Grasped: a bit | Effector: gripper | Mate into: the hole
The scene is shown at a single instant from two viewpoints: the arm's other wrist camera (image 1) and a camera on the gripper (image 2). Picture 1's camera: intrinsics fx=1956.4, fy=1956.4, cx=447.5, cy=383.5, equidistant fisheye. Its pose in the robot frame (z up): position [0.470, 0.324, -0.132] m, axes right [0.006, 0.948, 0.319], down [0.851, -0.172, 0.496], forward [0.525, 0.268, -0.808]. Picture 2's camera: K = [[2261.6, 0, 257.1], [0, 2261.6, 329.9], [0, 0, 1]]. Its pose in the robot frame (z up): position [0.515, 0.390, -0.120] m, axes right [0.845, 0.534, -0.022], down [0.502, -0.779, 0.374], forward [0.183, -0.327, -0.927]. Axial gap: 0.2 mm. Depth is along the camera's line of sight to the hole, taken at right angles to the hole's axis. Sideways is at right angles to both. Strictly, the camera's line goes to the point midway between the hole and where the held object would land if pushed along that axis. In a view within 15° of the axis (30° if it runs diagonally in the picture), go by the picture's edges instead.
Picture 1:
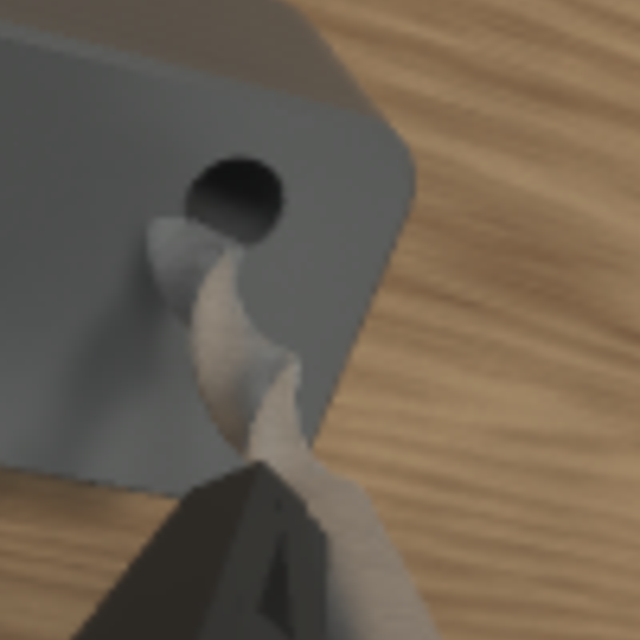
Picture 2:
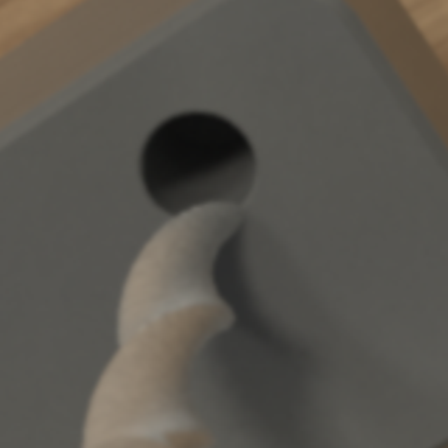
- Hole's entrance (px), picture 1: (234, 205)
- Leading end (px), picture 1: (188, 240)
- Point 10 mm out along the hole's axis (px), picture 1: (267, 266)
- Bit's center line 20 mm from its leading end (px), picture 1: (246, 370)
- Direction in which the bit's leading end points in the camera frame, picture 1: [-0.30, -0.48, 0.82]
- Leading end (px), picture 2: (195, 232)
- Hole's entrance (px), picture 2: (198, 168)
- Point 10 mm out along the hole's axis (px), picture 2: (190, 220)
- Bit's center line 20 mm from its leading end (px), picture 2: (168, 352)
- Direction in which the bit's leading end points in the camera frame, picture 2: [0.05, -0.38, 0.92]
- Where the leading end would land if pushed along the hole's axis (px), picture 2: (195, 231)
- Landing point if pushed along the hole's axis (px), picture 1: (187, 238)
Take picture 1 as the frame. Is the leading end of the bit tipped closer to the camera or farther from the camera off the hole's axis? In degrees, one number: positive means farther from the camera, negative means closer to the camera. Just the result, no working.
2
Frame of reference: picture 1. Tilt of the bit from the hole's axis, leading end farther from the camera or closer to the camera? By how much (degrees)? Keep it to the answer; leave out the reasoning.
2° farther
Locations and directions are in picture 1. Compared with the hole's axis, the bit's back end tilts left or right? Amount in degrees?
1° left
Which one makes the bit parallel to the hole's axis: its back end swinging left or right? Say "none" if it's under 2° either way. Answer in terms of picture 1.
none
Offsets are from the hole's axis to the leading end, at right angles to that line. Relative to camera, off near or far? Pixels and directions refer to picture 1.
Far
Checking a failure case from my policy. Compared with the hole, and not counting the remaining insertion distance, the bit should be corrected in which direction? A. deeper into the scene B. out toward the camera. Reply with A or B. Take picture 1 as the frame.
B
